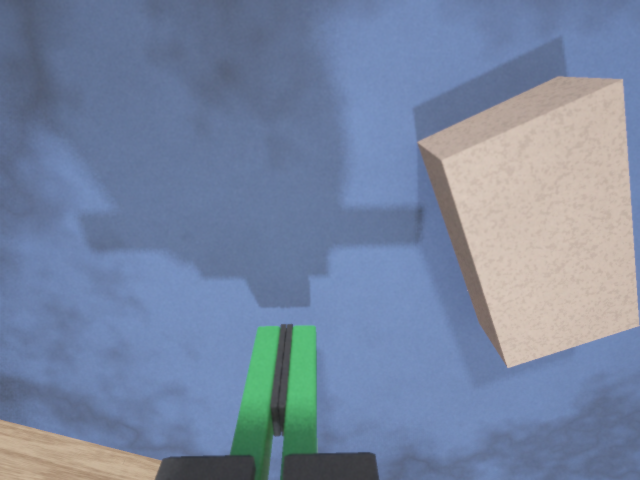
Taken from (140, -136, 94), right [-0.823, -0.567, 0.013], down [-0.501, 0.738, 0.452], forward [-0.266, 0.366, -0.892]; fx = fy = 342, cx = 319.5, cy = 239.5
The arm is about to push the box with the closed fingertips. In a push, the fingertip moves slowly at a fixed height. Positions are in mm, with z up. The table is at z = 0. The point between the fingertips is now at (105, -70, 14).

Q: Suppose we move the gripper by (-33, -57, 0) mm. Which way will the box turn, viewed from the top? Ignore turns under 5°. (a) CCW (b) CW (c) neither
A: c
